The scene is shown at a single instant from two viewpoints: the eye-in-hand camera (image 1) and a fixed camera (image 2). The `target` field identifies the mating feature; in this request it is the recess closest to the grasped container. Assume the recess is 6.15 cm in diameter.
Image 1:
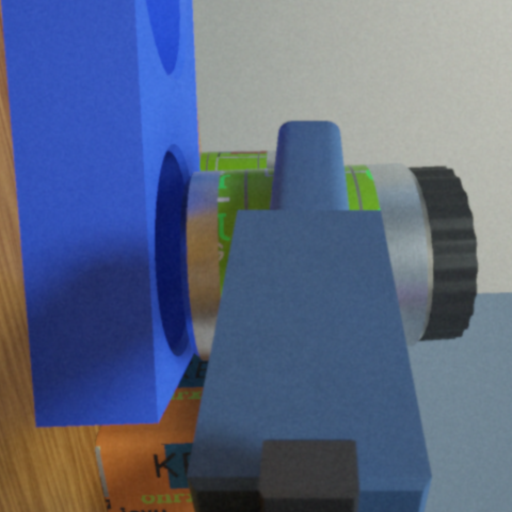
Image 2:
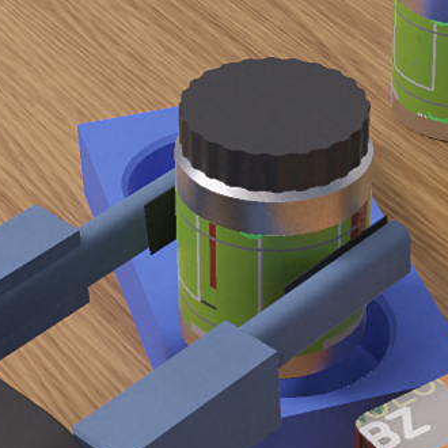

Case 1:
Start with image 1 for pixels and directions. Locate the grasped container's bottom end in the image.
(194, 265)
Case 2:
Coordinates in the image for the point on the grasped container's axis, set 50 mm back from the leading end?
(358, 256)
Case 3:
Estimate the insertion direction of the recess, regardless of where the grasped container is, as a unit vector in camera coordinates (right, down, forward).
[-1.00, 0.02, -0.04]
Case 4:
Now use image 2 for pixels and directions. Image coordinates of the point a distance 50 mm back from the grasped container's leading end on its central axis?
(273, 187)
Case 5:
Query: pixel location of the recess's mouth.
(290, 327)
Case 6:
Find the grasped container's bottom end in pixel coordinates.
(272, 325)
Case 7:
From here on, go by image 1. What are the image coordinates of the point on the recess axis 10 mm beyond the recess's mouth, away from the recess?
(212, 248)
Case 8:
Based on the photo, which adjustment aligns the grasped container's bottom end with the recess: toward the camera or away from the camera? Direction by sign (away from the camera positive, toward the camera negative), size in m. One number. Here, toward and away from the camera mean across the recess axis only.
0.0062
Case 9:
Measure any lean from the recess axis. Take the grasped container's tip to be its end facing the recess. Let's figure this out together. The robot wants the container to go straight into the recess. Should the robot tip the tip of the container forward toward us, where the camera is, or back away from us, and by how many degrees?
Back away from us, 2 degrees.
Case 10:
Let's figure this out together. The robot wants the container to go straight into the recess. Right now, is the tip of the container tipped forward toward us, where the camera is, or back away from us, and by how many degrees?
Forward toward us, 2 degrees.
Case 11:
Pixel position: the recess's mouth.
(179, 249)
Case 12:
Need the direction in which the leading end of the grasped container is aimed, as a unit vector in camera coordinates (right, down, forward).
[-1.00, 0.05, -0.07]
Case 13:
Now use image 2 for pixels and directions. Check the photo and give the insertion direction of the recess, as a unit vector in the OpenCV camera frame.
[0.01, 0.78, 0.62]
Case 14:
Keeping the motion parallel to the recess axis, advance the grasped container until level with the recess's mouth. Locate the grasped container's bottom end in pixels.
(272, 339)
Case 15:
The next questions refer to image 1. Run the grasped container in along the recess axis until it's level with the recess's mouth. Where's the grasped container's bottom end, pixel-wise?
(176, 266)
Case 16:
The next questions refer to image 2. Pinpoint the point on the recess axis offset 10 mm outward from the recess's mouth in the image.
(290, 301)
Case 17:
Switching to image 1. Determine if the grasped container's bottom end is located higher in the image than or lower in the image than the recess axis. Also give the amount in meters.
lower, 0.0050 m
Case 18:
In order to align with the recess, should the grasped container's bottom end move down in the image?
no
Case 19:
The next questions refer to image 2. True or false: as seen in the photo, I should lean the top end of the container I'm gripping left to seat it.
True
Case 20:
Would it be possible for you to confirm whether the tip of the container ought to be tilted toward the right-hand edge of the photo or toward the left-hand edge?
It ought to be tilted toward the right-hand edge.
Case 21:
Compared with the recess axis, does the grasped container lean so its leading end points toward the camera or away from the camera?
toward
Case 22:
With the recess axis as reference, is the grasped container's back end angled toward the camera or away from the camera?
away
